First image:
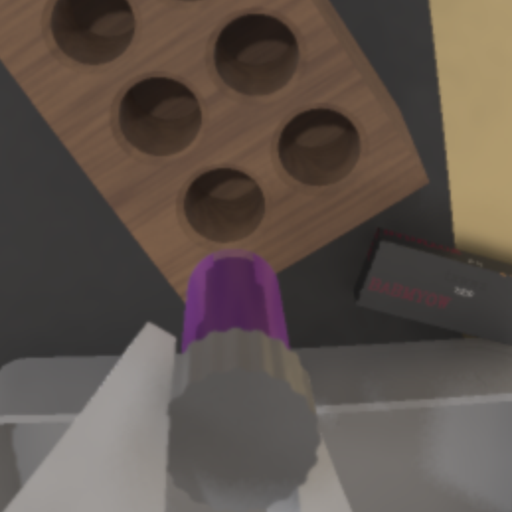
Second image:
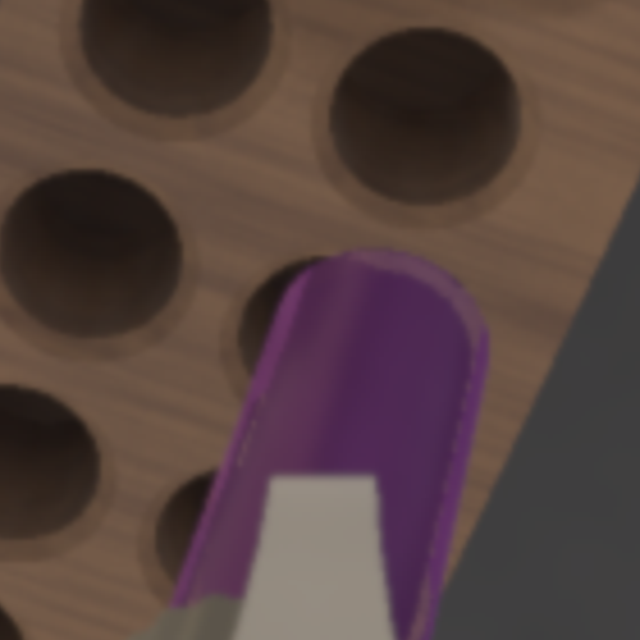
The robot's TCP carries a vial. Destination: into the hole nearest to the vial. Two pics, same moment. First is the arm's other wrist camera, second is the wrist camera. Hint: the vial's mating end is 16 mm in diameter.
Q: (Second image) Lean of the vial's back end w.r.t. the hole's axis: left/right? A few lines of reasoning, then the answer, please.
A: Tip at (383, 337)
10 mm back along its center line: (363, 409)
If it were straight, that would be at (384, 401)
The difference has a component of 22.1 px left
At about 14.29 px/mm, that's 22.1 / 14.29 = 1.5 mm
Its back end leans asin(1.5 / 10) = 9° that way, so its tip points right
Final answer: left
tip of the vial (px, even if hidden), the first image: (233, 290)
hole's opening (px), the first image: (224, 208)
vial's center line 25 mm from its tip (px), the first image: (235, 342)
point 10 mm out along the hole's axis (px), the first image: (223, 228)
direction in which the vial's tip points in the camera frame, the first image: [-0.01, -0.19, 0.98]
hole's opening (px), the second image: (426, 124)
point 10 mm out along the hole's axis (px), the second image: (428, 167)
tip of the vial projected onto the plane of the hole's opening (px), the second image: (380, 120)
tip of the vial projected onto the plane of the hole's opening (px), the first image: (236, 195)

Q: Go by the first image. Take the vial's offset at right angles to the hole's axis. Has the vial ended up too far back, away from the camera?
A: No

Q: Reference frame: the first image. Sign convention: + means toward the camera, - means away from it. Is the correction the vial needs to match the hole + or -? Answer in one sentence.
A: The correction is -.
